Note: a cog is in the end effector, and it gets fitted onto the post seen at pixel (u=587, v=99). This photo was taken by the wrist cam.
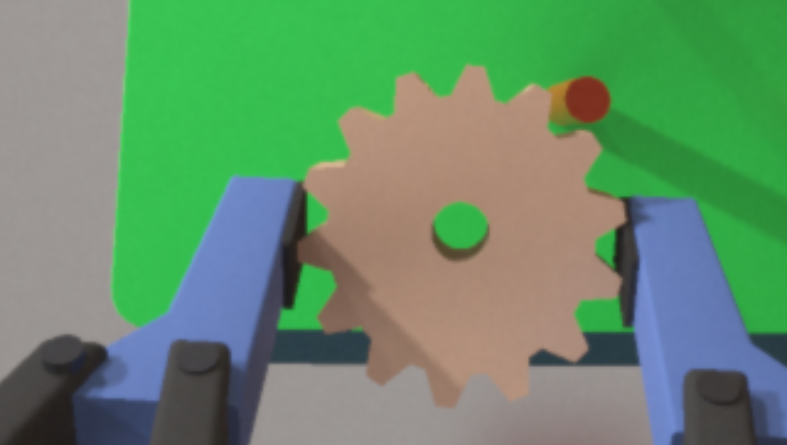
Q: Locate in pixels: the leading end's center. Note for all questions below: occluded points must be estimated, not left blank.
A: (460, 220)

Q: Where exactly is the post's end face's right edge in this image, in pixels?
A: (610, 99)

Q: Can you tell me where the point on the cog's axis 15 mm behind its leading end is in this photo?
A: (460, 232)

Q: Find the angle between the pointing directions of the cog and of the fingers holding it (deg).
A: 30°

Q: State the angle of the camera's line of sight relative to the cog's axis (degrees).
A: 6°

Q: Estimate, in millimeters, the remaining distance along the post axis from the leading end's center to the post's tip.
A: Unclear from nearly end-on: about 13 to 34 mm. A look from the side would help.

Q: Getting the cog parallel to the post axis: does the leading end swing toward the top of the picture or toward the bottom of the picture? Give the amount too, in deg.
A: Down, 2°

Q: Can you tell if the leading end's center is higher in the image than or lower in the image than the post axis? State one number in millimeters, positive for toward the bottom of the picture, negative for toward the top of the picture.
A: 17.9

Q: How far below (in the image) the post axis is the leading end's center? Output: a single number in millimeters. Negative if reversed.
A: 17.9

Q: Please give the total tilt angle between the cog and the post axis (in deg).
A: 4°
